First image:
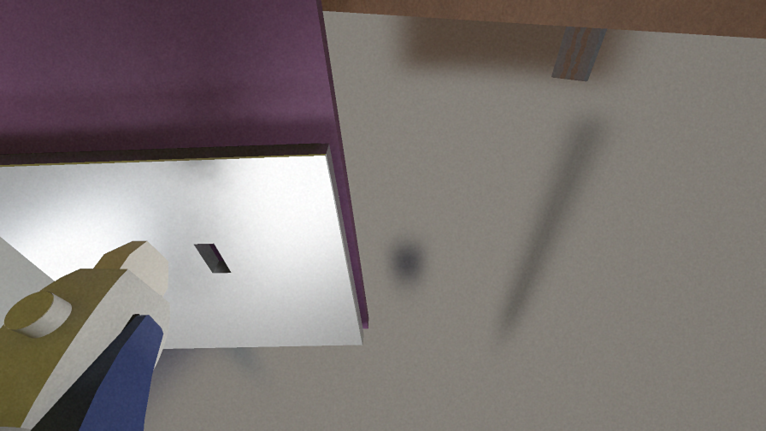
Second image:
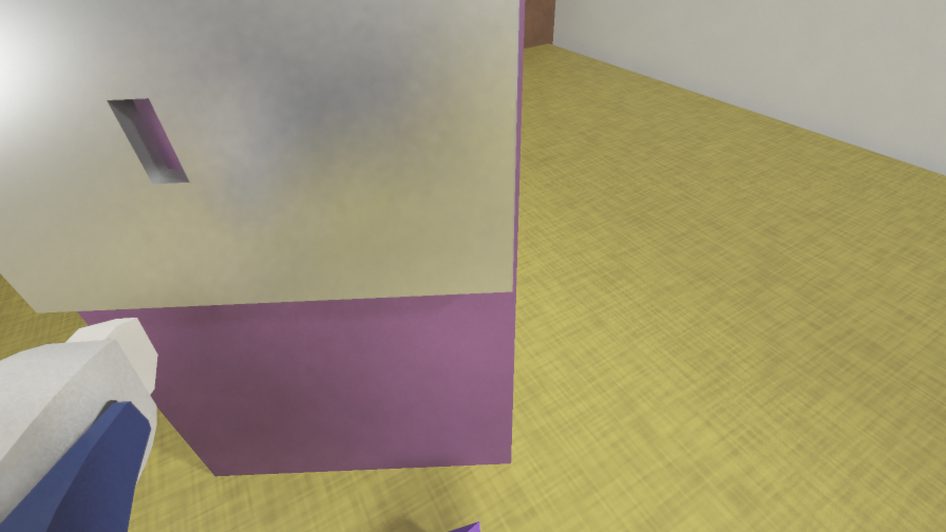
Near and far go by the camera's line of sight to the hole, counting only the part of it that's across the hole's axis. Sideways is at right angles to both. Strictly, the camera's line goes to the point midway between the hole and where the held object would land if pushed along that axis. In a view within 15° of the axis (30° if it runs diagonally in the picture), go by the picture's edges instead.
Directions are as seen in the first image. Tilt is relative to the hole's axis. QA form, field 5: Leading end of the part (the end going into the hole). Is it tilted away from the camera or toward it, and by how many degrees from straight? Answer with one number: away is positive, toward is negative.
-7°
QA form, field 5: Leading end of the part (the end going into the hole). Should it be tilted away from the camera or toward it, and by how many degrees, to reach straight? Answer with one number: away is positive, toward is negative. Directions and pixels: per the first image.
7°
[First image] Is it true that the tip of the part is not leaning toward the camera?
No
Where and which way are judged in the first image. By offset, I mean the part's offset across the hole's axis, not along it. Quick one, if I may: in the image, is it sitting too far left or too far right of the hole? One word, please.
left
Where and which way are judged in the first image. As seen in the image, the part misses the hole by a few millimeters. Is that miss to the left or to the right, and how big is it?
To the left, 16.4 mm
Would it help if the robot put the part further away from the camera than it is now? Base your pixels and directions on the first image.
Yes
